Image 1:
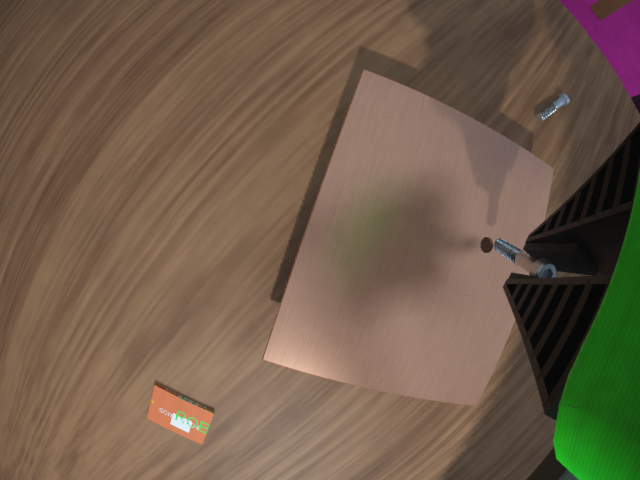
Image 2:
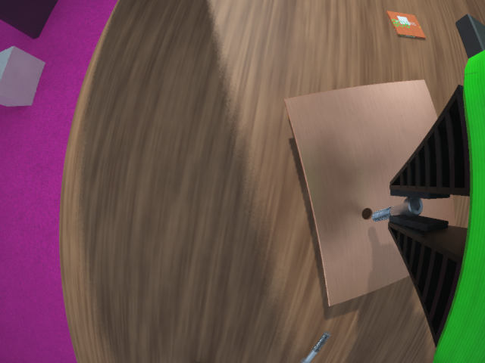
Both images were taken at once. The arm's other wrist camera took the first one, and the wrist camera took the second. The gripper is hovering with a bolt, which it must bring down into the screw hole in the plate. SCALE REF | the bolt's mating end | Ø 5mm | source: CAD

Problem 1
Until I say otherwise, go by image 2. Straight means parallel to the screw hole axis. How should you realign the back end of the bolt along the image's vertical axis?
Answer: Tilt it down

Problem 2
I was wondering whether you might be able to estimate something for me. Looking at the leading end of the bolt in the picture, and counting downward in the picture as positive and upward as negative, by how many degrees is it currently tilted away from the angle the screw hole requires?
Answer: +14.9°
